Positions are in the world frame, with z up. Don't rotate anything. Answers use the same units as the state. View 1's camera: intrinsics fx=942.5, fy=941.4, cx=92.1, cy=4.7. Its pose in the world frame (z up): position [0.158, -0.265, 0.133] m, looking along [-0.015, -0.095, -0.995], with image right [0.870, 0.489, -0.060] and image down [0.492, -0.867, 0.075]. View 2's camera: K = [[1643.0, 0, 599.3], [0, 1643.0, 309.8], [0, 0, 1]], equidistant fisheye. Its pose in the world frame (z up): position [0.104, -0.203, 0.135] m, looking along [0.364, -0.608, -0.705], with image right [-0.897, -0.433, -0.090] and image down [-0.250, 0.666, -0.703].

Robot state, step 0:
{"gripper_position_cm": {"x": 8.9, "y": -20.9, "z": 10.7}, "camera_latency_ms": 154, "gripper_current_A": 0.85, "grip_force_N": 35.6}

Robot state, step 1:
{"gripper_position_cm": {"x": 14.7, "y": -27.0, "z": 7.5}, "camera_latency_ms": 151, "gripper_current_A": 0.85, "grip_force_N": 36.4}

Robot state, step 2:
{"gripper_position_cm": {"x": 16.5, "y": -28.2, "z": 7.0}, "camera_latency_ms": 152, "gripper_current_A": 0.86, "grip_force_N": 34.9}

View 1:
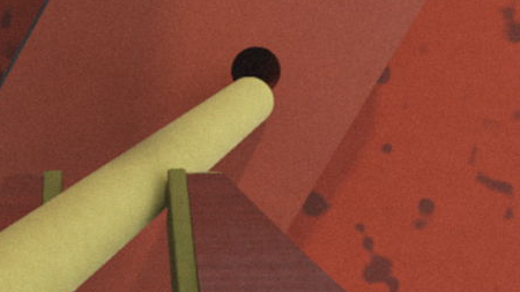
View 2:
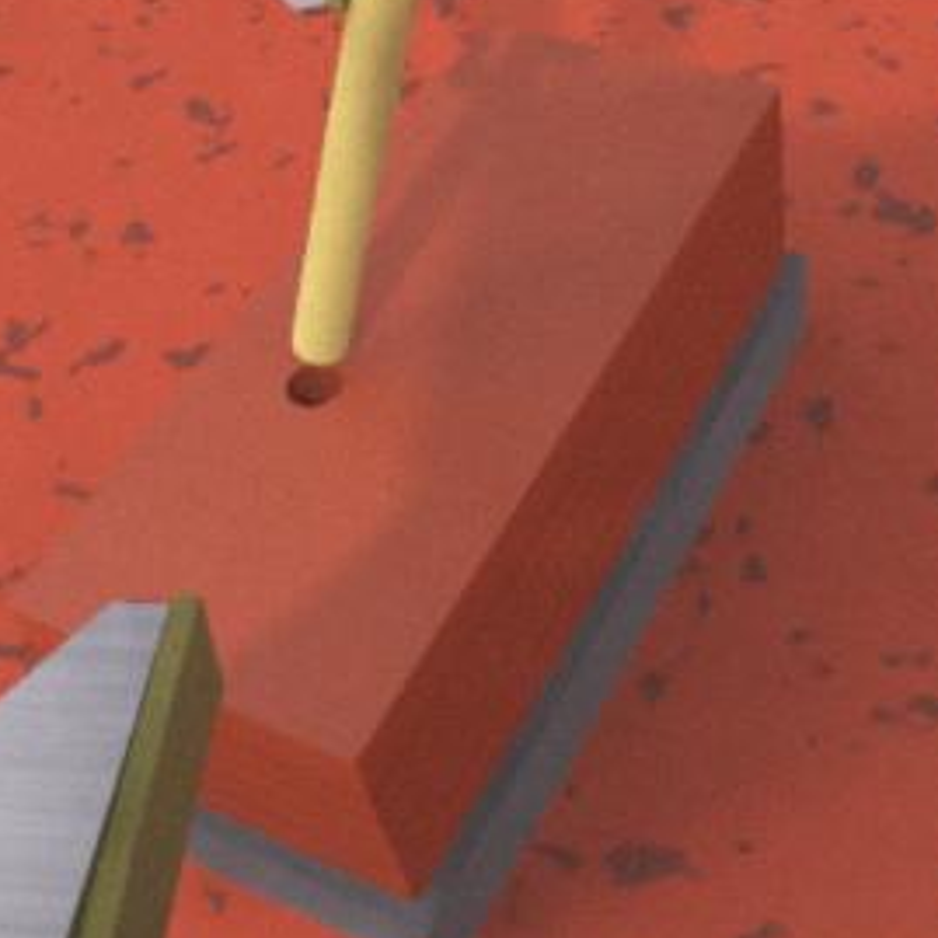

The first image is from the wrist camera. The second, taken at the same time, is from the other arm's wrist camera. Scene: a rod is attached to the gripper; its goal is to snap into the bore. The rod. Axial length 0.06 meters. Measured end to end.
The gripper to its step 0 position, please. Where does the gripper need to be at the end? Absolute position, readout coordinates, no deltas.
{"x": 8.9, "y": -20.9, "z": 10.7}
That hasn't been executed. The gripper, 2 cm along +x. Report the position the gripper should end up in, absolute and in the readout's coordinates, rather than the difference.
{"x": 18.5, "y": -28.2, "z": 7.0}
